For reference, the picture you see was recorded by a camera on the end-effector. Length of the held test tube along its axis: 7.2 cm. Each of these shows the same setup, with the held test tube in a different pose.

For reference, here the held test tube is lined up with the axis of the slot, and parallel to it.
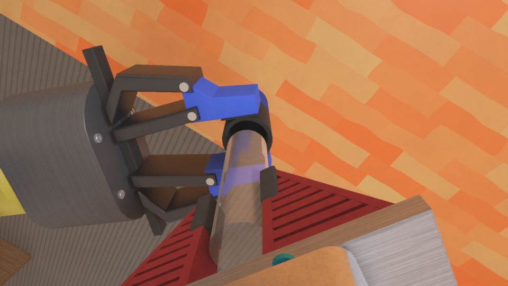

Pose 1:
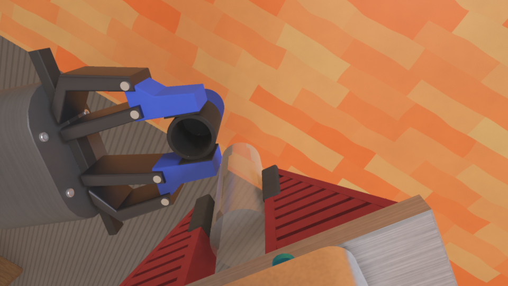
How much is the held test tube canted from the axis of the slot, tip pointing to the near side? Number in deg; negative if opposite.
-6.9
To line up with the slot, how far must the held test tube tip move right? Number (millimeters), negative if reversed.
-27.8
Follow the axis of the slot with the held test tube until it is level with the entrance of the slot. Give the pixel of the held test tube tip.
[241, 149]

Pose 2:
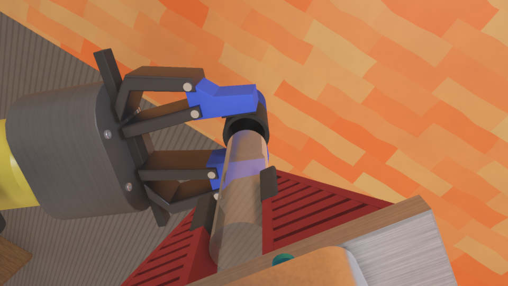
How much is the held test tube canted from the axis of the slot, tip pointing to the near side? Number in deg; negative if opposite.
0.0
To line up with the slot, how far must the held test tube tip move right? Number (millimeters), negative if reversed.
-0.8
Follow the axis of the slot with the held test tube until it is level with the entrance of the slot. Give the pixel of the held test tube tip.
[247, 131]
